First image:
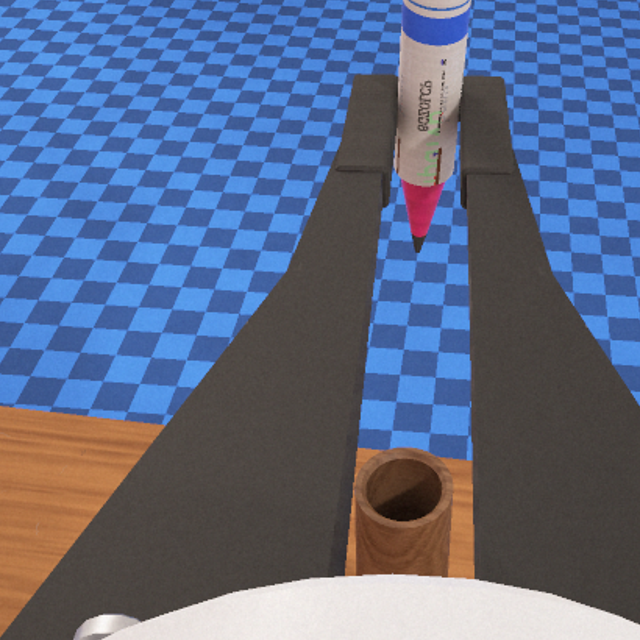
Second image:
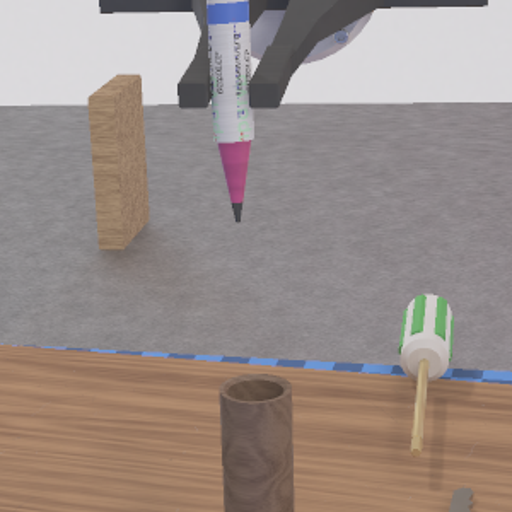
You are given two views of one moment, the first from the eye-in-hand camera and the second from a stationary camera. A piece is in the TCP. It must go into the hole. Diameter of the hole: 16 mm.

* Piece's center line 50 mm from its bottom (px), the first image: (434, 33)
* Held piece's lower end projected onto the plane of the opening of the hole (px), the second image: (244, 405)

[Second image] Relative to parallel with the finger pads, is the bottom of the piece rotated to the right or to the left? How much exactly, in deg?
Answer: Right, 3 deg

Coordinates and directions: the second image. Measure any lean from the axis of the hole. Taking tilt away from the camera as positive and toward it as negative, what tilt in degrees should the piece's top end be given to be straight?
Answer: -8°

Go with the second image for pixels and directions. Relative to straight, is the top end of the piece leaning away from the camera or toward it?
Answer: It leans 8 degrees away from the camera.
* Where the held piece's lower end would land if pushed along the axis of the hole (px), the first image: (412, 441)

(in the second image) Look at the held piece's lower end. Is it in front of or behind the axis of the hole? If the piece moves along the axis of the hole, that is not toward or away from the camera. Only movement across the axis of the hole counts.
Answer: In front

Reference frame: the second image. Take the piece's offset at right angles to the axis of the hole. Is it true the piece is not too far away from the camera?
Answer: Yes
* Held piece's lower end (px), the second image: (238, 222)
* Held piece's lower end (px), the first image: (417, 250)
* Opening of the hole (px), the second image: (255, 388)
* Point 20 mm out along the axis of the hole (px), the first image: (405, 419)
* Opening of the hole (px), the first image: (404, 486)
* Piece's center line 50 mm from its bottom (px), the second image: (228, 28)

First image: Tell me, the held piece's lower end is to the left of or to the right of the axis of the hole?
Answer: Right

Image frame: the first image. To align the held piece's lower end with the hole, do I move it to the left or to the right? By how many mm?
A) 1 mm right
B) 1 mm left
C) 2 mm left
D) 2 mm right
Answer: C
